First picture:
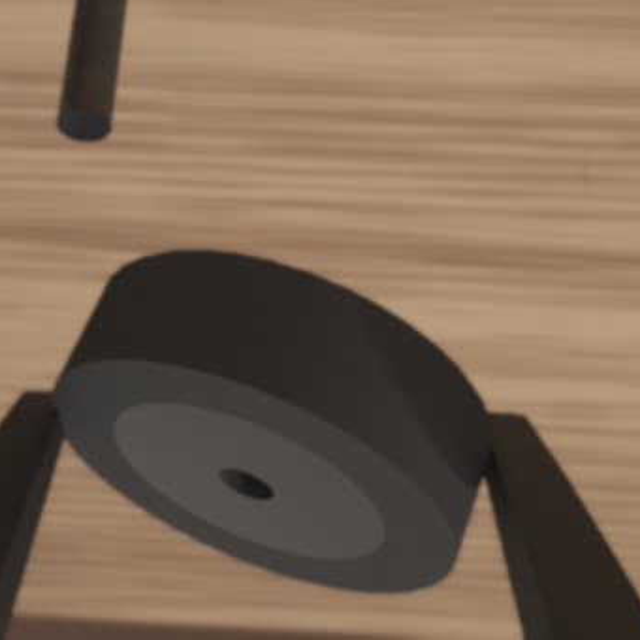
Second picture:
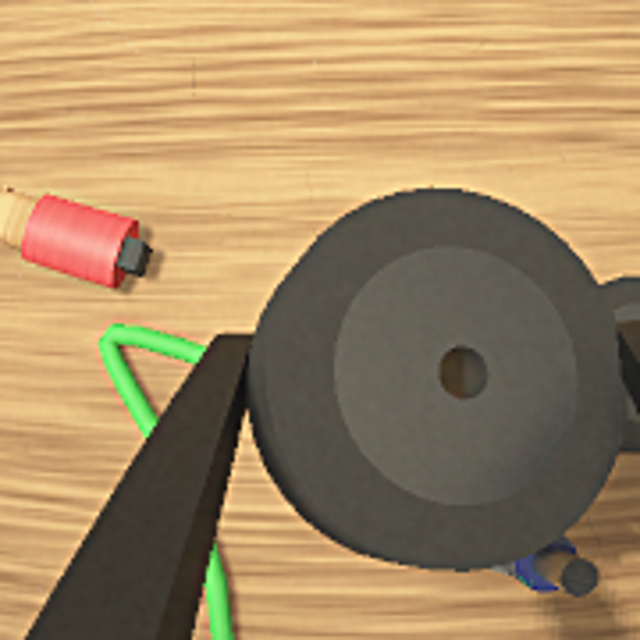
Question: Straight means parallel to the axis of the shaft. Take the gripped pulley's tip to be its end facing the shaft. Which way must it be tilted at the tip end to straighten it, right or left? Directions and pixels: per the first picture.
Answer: left
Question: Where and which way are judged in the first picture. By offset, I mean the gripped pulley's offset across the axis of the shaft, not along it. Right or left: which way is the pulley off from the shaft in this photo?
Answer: It's off to the right.
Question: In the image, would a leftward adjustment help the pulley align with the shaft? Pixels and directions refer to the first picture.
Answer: Yes
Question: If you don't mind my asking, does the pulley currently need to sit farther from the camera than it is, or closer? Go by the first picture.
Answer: closer
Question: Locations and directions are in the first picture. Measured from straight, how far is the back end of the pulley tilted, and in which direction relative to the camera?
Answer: 3°, away from the camera
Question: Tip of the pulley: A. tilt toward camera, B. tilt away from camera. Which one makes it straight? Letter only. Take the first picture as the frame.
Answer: B
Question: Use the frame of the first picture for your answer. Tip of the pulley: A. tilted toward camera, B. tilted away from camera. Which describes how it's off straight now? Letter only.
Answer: A
